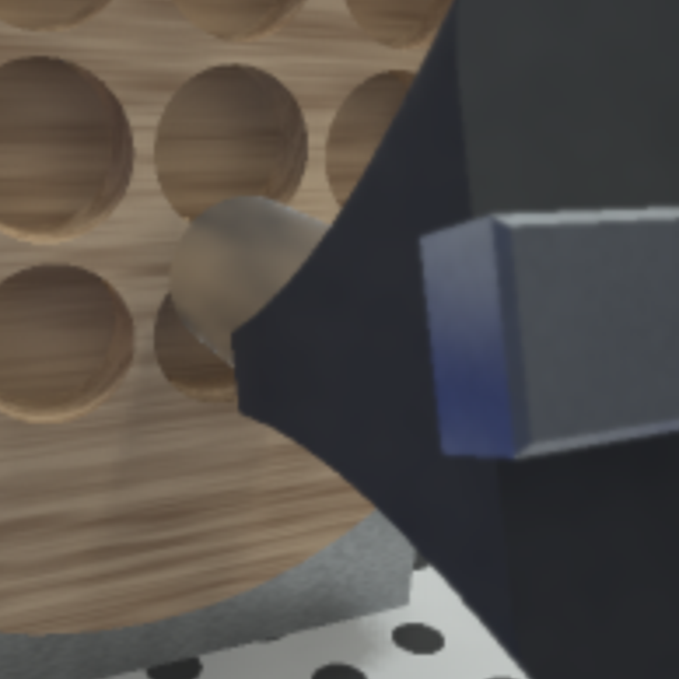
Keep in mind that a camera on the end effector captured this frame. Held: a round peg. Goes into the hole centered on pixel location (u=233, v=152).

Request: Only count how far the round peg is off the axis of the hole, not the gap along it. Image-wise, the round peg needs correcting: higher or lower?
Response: Higher
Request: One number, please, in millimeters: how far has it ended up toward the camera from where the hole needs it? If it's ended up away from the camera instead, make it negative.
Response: -11.3 mm
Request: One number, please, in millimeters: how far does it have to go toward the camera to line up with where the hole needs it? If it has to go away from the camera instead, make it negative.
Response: +11.3 mm
